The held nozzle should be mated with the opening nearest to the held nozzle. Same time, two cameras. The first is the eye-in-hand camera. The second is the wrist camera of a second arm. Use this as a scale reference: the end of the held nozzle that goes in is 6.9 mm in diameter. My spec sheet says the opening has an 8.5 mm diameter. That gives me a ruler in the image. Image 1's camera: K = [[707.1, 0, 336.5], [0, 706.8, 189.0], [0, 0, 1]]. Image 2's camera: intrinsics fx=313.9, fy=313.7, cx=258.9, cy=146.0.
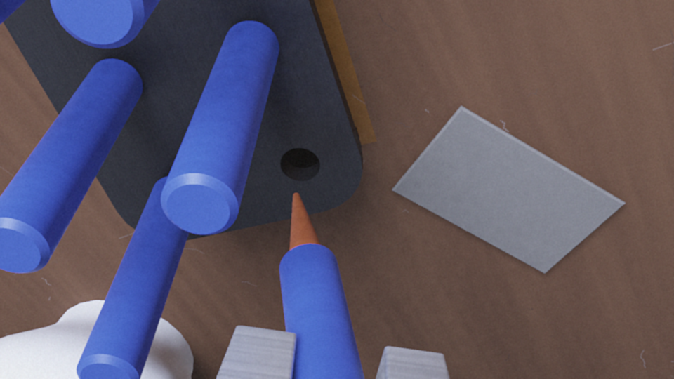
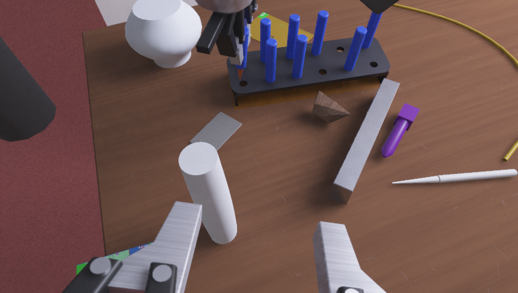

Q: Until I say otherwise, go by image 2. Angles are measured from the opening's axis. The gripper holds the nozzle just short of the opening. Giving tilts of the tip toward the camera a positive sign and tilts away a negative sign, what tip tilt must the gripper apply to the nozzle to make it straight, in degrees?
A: +11.4°
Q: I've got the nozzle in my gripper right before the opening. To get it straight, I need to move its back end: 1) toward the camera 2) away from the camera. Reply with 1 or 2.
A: 2
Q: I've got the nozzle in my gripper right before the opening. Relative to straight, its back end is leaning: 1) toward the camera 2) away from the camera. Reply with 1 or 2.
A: 1
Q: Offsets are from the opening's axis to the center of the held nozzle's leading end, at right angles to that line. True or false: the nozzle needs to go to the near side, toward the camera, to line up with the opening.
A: True
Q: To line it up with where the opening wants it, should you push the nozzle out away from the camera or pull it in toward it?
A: Pull in
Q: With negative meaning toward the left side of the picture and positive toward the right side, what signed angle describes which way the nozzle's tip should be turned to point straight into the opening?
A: +4.4°
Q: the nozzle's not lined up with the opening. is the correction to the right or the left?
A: to the right
